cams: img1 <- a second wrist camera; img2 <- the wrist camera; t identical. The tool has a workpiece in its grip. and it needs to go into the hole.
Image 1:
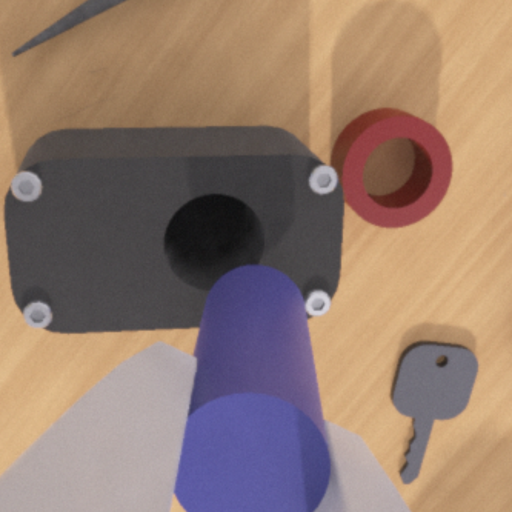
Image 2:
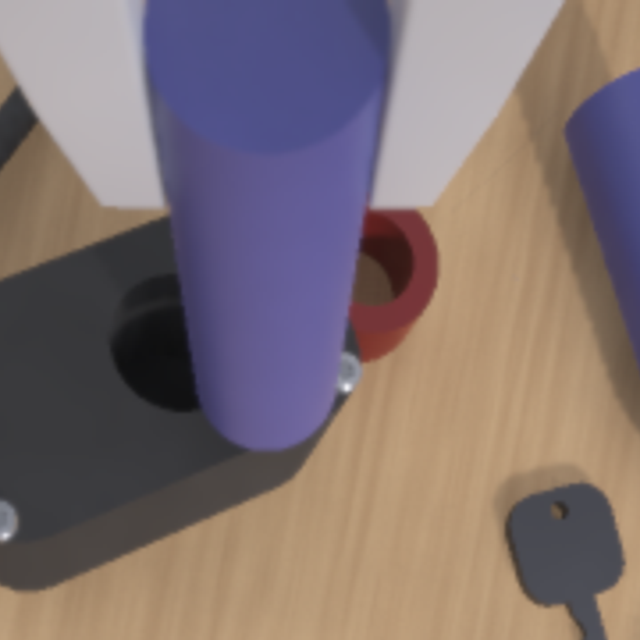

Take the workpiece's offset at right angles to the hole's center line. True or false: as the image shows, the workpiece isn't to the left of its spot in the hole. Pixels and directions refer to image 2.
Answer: True
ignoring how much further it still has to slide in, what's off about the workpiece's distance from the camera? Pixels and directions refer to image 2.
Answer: it's too close
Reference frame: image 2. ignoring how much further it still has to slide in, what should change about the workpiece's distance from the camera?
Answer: make it farther
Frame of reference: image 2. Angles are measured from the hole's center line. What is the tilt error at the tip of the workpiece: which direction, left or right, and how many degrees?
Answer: Right, 10.4°
